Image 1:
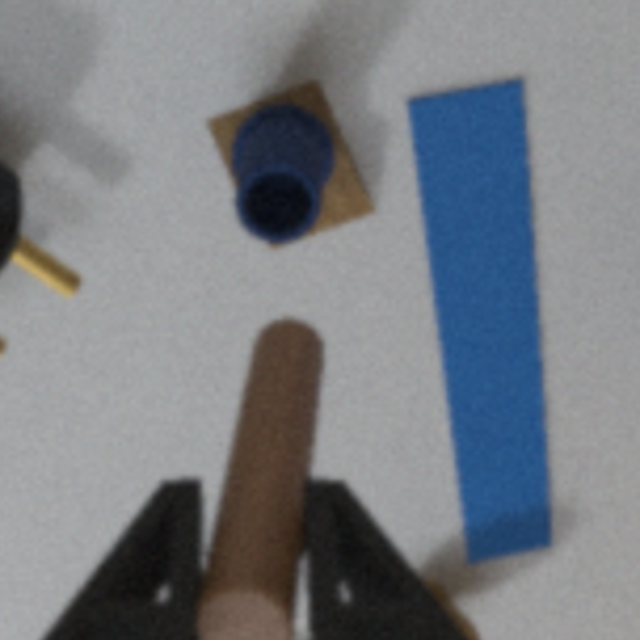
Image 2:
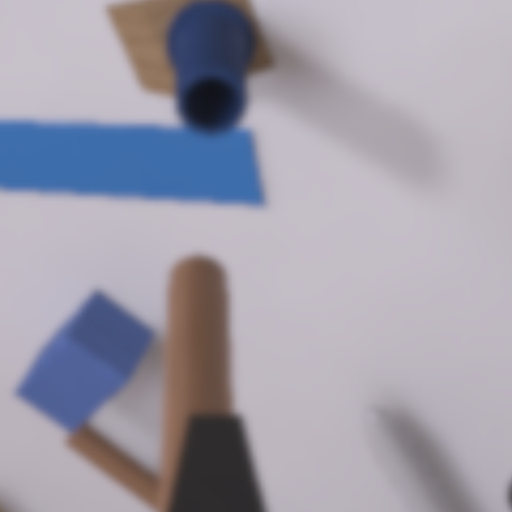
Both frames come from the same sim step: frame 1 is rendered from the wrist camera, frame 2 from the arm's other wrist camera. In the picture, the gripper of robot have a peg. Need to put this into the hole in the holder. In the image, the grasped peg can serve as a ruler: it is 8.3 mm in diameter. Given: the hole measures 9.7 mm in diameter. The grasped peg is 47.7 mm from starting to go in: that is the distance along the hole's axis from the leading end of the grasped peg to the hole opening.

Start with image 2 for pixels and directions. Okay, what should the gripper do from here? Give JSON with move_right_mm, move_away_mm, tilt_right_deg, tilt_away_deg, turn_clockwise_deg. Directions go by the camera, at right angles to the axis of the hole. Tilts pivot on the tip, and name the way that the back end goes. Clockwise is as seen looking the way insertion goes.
{"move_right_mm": 2.0, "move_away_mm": -2.8, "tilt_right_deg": 0, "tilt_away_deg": 3, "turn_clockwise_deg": 0}
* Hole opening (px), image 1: (277, 203)
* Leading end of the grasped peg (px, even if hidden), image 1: (289, 350)
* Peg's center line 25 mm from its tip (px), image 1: (272, 451)
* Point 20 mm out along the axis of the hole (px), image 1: (273, 251)
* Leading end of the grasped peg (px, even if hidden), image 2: (198, 279)
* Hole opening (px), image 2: (211, 103)
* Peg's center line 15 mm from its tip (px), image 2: (198, 343)
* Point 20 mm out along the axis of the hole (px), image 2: (211, 161)
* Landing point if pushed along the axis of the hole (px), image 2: (199, 118)
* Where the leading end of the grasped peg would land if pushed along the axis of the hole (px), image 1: (297, 216)
